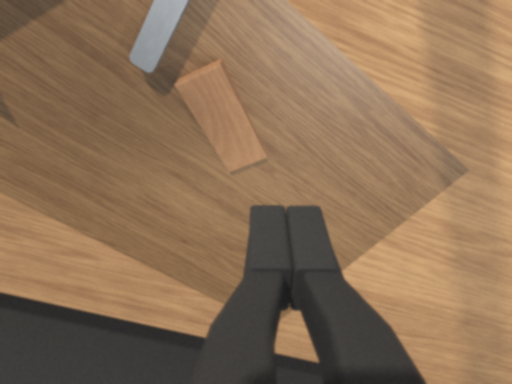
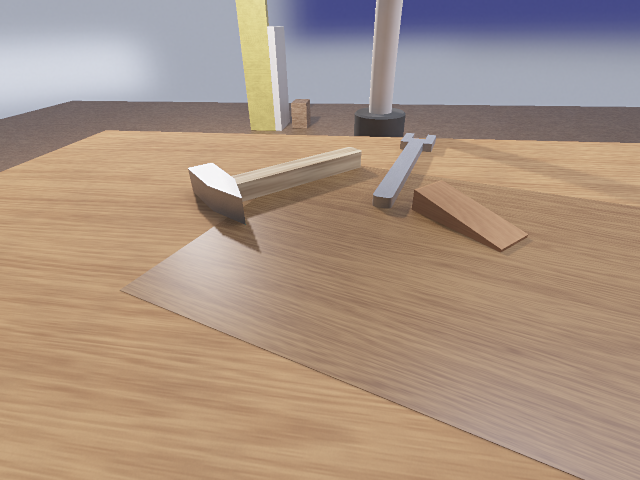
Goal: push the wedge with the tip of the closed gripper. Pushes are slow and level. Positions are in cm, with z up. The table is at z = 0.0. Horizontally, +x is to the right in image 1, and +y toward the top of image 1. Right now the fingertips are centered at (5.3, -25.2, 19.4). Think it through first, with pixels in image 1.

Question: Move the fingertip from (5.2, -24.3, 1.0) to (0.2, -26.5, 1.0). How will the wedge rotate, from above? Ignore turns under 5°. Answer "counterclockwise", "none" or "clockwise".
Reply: Center of mass: (219, 110)
Path: (266, 72) to (205, 100)
Looking along the push, its line passes 1.3 cm right of the center of mass.
Pushing on the right turns it counterclockwise.
Answer: counterclockwise
